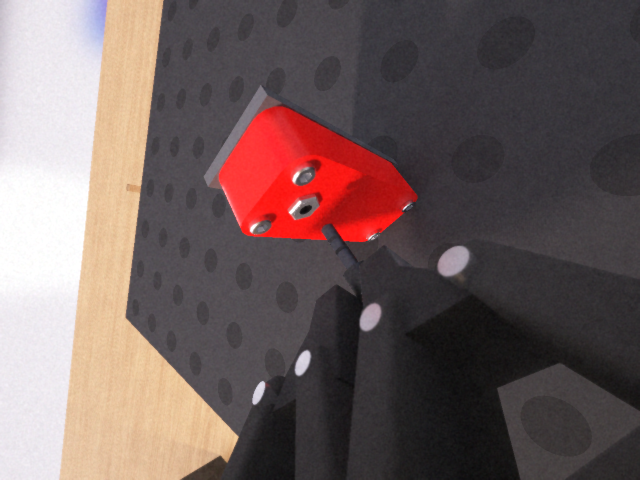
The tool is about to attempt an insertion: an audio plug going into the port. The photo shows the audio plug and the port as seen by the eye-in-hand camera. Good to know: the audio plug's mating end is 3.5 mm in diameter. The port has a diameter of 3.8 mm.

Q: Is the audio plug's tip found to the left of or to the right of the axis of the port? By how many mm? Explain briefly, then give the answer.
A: Tip at (325, 226), port at (305, 209)
Gap along the axis ≈ 7.1 mm
Pushed straight in, it lands at (313, 206)
Its miss has a component of 8.7 px right
Scale that way ≈ 3.67 px/mm
Offset = 8.7 / 3.67 = 2.4 mm
So: right, 2.4 mm
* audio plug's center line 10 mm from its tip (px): (346, 256)
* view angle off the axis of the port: 60 degrees
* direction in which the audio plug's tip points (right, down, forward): [-0.49, -0.76, 0.43]
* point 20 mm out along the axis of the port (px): (341, 271)
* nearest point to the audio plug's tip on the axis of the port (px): (317, 230)
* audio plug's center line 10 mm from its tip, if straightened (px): (344, 257)
